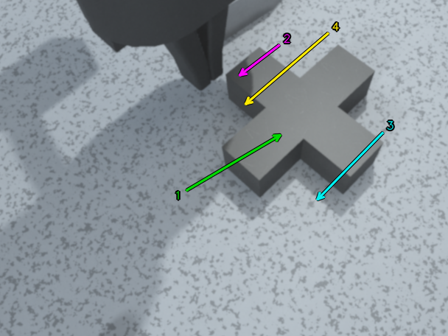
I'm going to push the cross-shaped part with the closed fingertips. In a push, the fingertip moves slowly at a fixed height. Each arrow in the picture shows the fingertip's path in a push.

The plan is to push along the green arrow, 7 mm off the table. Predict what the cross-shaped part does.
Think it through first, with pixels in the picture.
The push goes from (186, 190) to (280, 135).
In the picture, it goes mostly right.
The center of mass is at (300, 118). Projected to the push's height, it's at (299, 123).
The push's line passes through the center of mass.
Pushing right, through the center of mass, slides it with almost no turn.
Answer: It slides along with almost no turn.
